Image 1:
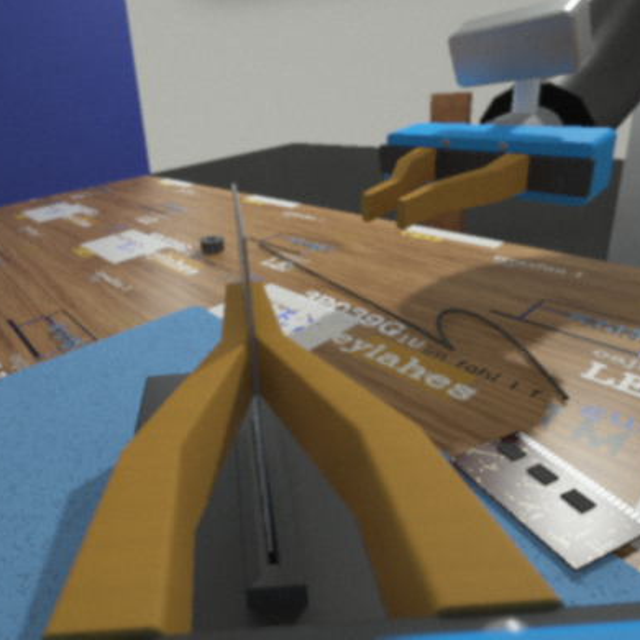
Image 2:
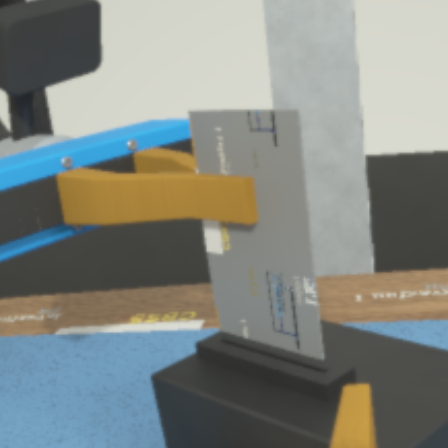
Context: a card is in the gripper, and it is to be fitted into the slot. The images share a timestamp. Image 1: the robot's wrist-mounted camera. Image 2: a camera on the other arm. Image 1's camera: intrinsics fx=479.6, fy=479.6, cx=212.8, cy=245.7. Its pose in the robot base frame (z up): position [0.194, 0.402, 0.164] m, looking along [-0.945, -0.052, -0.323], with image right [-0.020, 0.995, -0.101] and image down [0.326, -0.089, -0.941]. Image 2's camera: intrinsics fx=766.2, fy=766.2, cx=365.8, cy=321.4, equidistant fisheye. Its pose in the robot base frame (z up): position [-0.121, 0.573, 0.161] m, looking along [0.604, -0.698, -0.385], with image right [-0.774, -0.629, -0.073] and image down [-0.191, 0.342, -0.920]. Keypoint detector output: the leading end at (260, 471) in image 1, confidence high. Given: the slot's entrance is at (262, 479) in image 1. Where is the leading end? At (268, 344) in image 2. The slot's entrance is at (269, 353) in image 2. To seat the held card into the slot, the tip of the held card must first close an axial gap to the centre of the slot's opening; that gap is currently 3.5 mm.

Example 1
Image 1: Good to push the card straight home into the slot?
Yes. It's lined up and straight, so guide it straight in.
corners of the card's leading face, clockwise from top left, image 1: (253, 417), (255, 417), (271, 546), (268, 547)
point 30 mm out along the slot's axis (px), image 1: (255, 399)
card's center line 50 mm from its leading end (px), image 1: (248, 330)
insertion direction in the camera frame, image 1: [0.10, 0.94, 0.32]
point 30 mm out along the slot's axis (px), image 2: (259, 277)
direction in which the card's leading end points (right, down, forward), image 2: [0.07, 0.92, 0.39]
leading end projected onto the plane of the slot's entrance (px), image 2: (269, 353)
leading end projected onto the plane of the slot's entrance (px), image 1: (261, 480)
